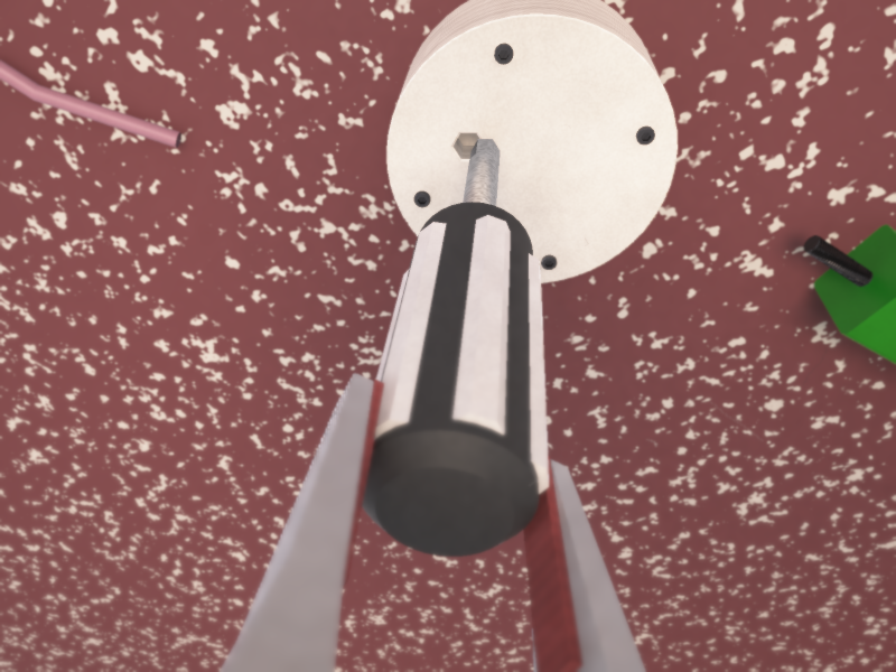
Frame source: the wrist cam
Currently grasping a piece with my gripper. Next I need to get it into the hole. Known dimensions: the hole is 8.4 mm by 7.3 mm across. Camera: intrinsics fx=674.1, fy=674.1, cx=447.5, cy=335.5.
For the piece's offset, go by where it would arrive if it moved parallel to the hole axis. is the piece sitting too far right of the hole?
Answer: yes
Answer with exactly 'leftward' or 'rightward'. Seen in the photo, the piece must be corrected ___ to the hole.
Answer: leftward
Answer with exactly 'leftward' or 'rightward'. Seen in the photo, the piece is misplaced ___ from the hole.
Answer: rightward
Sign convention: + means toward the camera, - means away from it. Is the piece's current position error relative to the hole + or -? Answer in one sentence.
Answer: The error is +.
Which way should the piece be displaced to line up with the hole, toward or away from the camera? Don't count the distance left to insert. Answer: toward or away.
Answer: away
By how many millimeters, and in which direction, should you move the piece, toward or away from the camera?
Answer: 1 mm away from the camera
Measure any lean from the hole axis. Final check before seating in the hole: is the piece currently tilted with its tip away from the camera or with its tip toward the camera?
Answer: It is tilted with its tip 3° away from the camera.
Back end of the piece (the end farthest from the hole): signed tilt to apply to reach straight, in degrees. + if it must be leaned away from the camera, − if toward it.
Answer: 3°
